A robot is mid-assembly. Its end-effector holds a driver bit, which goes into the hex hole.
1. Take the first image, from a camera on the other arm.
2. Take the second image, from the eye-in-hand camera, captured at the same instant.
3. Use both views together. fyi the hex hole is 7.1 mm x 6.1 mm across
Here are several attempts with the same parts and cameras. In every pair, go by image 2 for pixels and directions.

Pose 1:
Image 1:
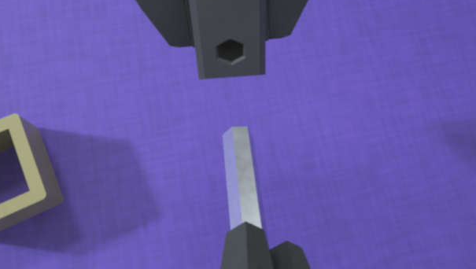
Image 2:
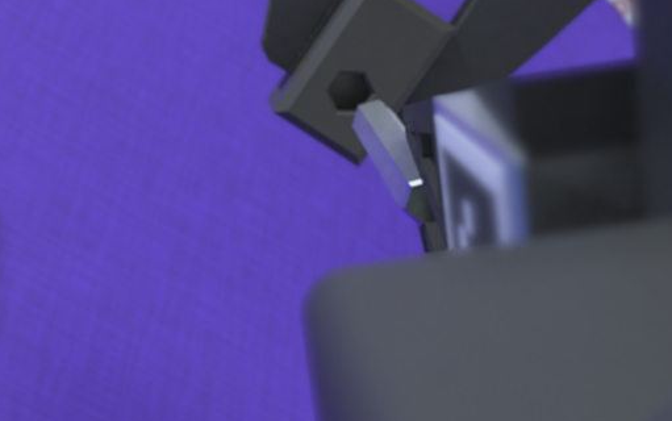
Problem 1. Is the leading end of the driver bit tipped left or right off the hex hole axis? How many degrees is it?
0°
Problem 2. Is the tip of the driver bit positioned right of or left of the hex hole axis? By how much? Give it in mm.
left, 0.1 mm
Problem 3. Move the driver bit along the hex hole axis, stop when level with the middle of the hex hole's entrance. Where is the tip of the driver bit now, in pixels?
(349, 92)

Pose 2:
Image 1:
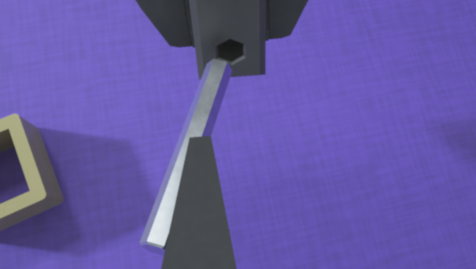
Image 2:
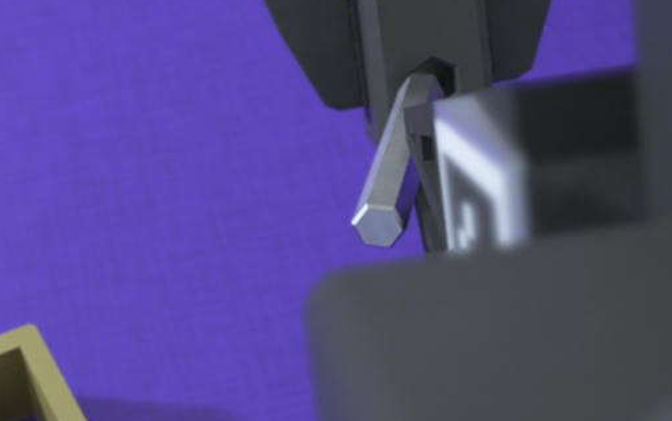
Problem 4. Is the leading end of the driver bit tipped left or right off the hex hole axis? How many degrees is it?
right, 16°
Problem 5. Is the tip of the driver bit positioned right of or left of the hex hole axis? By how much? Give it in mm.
left, 2.8 mm
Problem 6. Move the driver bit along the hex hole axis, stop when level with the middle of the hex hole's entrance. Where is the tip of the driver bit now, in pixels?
(414, 85)

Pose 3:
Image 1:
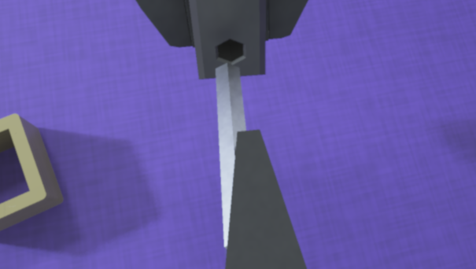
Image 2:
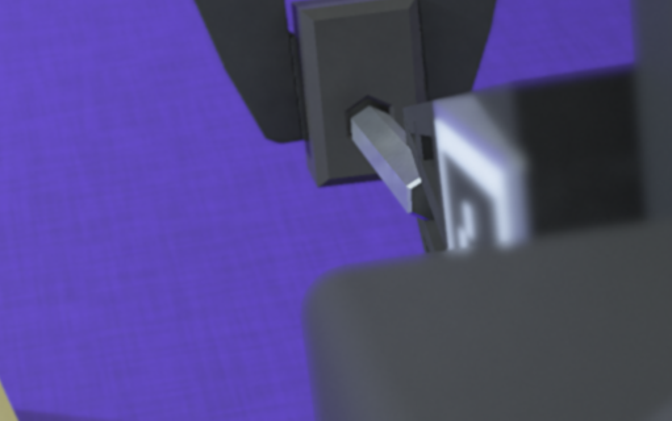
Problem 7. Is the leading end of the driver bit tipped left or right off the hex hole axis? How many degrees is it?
0°
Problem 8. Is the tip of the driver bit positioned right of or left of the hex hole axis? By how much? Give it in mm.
left, 1.3 mm
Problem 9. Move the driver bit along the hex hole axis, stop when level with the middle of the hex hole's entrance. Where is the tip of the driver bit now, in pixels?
(361, 116)

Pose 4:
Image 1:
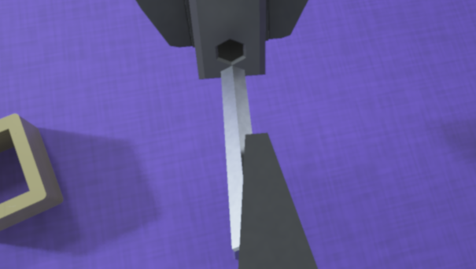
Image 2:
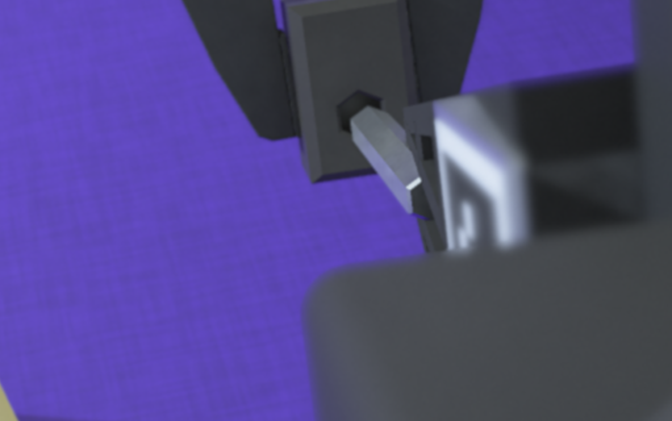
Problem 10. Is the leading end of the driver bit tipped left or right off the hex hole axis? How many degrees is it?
0°
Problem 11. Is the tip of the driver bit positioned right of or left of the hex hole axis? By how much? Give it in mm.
0.0 mm
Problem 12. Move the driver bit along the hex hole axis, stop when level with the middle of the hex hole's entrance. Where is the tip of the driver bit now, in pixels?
(361, 116)
